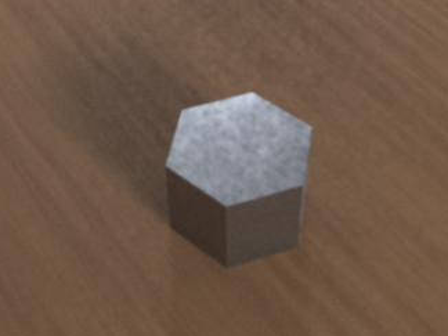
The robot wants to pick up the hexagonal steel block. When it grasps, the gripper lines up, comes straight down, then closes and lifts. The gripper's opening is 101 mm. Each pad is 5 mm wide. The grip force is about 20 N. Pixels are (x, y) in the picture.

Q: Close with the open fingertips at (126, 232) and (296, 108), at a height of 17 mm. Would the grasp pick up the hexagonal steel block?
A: Yes
